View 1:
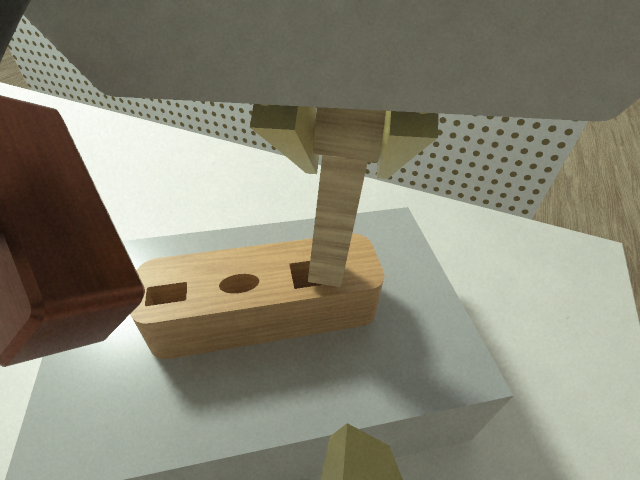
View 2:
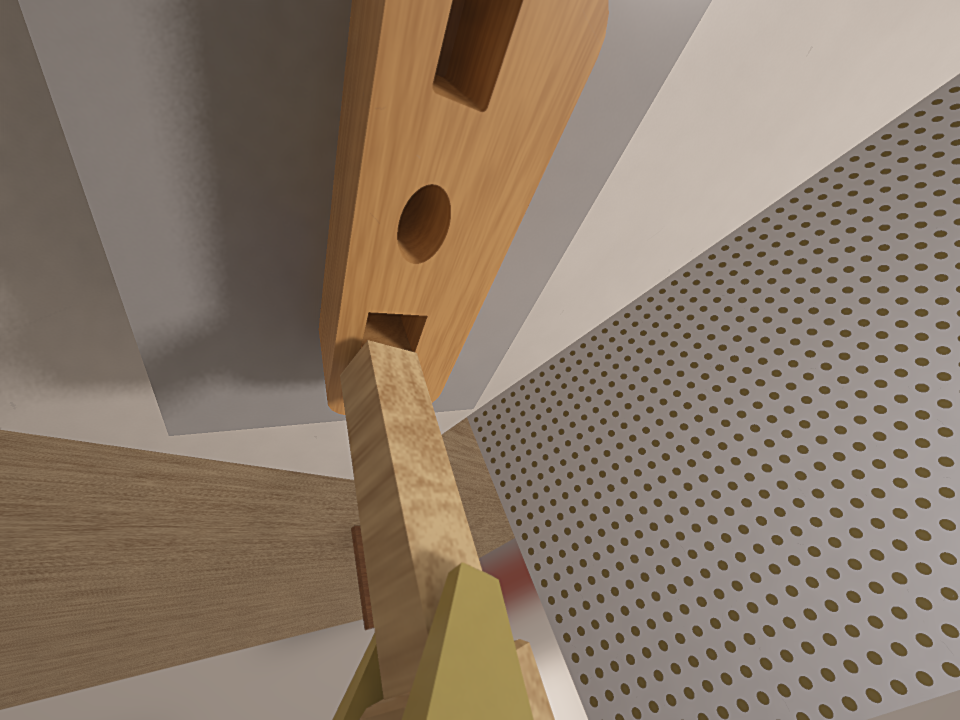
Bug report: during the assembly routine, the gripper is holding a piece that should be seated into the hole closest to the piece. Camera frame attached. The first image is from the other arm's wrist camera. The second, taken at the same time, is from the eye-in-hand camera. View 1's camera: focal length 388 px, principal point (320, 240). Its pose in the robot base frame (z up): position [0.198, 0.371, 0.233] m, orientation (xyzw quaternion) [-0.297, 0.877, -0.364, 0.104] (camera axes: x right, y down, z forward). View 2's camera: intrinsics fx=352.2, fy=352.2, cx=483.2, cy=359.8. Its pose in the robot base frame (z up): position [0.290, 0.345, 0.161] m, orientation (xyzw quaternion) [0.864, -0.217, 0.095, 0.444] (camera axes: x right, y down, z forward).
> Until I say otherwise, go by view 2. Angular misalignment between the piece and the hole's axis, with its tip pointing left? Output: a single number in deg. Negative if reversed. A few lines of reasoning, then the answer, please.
Tip at (378, 363)
50 mm back along its center line: (421, 558)
If it were straight, that would be at (426, 552)
The difference has a component of 6.7 px left
At about 5.39 px/mm, that's 6.7 / 5.39 = 1.2 mm
Its tail end leans asin(1.2 / 50) = 1° that way, so its tip points right
Answer: -1
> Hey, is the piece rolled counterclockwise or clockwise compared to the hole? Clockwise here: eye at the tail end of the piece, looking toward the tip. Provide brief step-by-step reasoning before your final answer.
Across its tip, its midline runs from (353, 357) to (402, 368)
Matched to the hole, that would run from (350, 363) to (405, 362)
So it's rolled about 19° clockwise
Answer: clockwise
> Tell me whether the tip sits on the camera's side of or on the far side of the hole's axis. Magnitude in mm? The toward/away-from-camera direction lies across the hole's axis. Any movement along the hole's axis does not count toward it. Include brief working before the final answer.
View 2: tip at (378, 363), hole at (393, 336)
View 1: tip at (326, 272), hole at (308, 273)
Let g be the gap along the axis, d the offset away from view 2's camera, and s the offset to the right in view 2
s ≈ -5.5 mm
In view 2 it looks 6.1 mm out along the axis: 0.71 g + 0.7 d + 0.03 s = 6.1
In view 1 it looks 8.4 mm across the axis (right is positive): 0.84 d - 0.54 s = 8.4
Solving: g = 2.5 mm, d = 6.5 mm
Answer: 6.5 mm to the far side
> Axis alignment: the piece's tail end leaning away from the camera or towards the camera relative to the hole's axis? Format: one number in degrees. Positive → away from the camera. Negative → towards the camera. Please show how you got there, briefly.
If it were straight, the piece would be seen about 49° from end-on
It's seen about 52° from end-on
Its tail end leans 52 - 49 = 3° away from the camera, so its tip points towards the camera
Answer: 3
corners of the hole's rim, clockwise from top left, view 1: (289, 263), (320, 259), (327, 284), (294, 289)
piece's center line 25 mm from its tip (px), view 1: (332, 233)
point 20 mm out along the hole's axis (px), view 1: (308, 244)
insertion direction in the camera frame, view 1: [-0.03, 0.70, 0.71]
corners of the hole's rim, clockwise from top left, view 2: (368, 312), (427, 315), (413, 356), (359, 356)
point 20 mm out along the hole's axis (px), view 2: (410, 394)
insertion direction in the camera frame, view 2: [-0.36, -0.73, 0.59]
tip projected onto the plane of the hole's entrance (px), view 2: (377, 356)
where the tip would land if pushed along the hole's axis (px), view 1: (325, 275)
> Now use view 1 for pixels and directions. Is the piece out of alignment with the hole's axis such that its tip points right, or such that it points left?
left
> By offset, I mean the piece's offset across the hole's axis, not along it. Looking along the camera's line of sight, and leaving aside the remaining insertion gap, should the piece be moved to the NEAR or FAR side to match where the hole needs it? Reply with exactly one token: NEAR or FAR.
FAR
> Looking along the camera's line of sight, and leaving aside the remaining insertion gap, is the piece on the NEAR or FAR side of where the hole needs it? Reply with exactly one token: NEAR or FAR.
NEAR
